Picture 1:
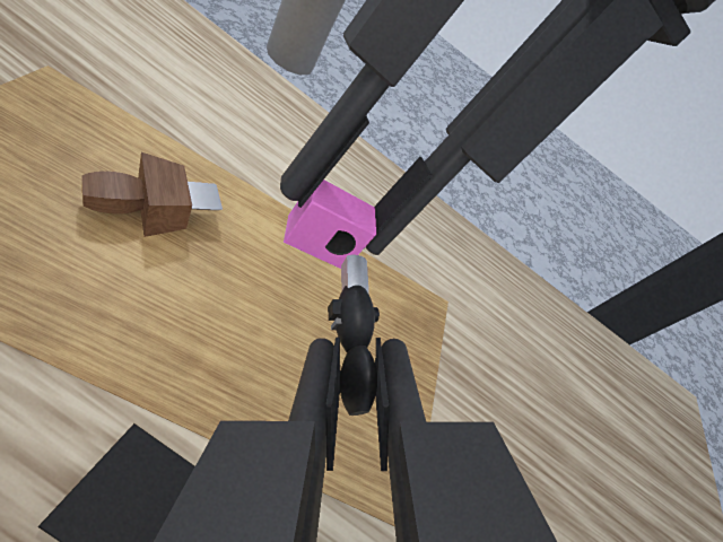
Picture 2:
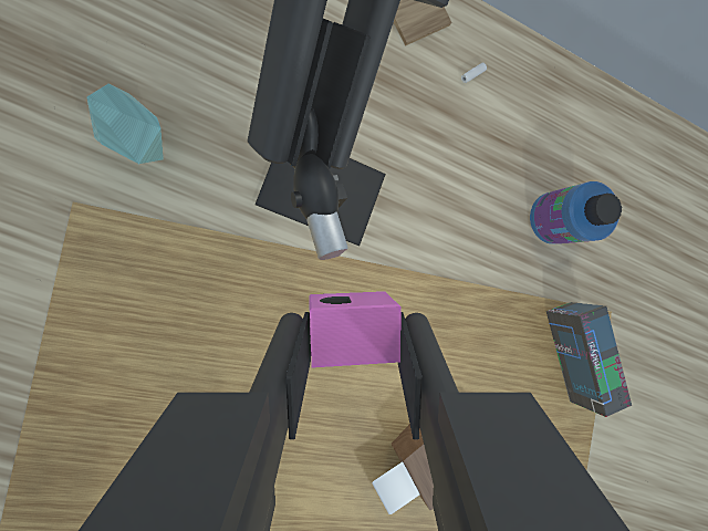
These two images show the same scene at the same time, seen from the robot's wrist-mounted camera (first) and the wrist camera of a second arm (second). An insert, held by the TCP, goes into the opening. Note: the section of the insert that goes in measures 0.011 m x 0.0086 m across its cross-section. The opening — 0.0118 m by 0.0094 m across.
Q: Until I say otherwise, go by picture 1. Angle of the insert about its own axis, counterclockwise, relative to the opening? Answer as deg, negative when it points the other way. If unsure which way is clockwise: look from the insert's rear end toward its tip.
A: +18
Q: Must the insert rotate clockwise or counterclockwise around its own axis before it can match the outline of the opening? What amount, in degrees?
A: clockwise, 18°
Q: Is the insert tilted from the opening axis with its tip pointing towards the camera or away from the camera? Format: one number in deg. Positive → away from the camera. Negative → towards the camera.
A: -22
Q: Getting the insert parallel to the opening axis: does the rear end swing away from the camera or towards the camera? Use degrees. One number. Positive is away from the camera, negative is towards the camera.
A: -22
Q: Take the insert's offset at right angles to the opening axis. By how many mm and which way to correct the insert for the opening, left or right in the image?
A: 5 mm left
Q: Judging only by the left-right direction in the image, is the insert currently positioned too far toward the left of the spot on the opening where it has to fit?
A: No
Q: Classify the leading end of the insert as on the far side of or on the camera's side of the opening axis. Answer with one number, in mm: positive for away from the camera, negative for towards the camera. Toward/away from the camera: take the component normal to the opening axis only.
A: -5
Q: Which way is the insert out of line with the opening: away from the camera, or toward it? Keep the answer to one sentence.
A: It is out of line toward the camera.
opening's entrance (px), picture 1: (339, 243)
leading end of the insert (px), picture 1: (352, 261)
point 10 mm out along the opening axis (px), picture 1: (339, 259)
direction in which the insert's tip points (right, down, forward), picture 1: [-0.05, -0.91, 0.41]
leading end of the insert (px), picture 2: (334, 254)
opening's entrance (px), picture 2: (338, 299)
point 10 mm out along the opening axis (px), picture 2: (337, 271)
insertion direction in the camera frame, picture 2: [0.02, 0.99, 0.13]
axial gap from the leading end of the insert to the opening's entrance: 16 mm
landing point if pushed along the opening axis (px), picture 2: (336, 304)
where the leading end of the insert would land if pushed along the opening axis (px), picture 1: (352, 233)
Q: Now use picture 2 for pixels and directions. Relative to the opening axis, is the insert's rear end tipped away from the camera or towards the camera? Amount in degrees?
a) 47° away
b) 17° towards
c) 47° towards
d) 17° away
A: d
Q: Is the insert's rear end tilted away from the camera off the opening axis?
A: yes
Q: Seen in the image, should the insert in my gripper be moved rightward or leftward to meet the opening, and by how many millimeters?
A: Rightward, 1 mm
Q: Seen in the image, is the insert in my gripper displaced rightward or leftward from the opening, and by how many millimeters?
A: Leftward, 1 mm
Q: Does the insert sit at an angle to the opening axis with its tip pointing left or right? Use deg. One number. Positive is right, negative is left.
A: +15
